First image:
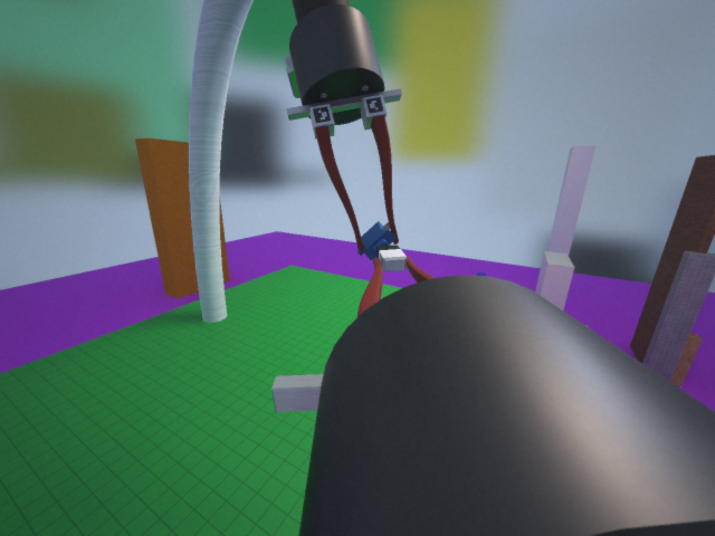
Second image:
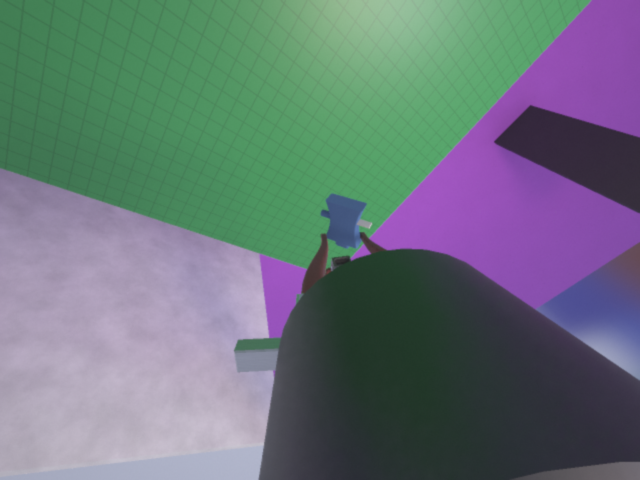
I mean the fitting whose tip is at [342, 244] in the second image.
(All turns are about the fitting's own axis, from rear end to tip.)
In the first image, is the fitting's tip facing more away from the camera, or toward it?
Toward
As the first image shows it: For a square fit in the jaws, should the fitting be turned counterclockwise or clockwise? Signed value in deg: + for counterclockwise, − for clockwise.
-31
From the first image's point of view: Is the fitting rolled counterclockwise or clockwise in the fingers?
Counterclockwise
